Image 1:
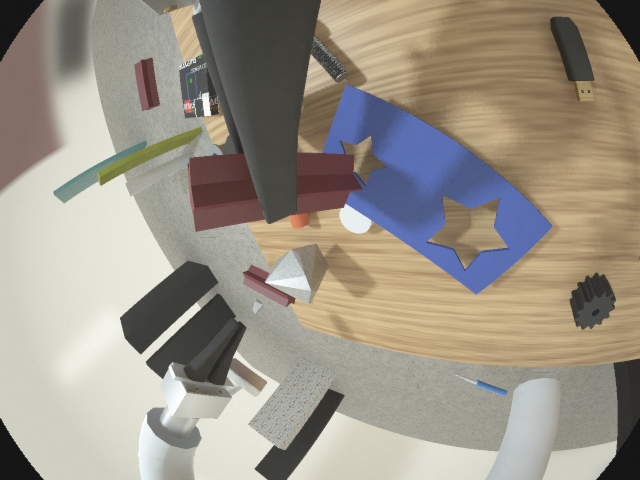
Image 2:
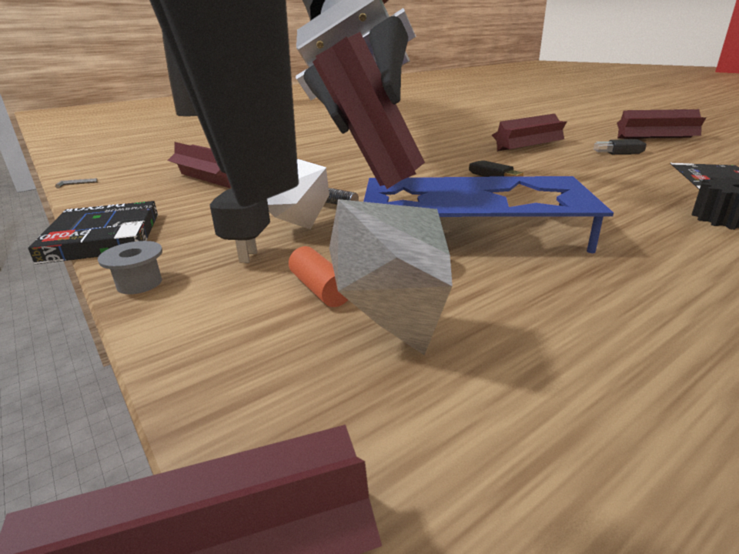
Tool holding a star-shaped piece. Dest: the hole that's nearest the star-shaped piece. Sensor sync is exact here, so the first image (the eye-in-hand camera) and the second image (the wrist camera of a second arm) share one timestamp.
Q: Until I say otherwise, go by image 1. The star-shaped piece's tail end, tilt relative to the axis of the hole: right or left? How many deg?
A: left, 25°

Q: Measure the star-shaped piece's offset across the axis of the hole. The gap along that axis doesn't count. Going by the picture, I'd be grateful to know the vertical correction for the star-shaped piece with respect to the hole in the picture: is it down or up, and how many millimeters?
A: Up, 8.4 mm

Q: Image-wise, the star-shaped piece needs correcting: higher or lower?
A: Higher

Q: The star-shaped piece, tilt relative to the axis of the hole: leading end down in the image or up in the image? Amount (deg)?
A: down, 11°

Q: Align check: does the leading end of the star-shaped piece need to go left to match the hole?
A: no
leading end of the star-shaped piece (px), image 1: (343, 179)
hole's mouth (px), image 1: (359, 160)
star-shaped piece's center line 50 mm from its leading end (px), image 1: (259, 184)
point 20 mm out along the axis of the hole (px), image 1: (345, 169)
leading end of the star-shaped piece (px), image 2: (402, 176)
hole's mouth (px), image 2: (403, 194)
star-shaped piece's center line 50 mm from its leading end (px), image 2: (362, 100)
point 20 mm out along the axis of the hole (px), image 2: (403, 164)
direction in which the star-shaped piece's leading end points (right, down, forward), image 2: [0.48, 0.81, 0.34]
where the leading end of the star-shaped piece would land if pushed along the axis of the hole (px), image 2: (401, 199)
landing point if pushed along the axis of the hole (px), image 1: (353, 171)

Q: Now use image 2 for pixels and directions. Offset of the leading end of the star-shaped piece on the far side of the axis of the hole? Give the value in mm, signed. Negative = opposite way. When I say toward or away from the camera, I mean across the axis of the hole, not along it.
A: -9.1

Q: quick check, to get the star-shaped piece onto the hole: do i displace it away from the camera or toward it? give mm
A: away from the camera, 9.1 mm
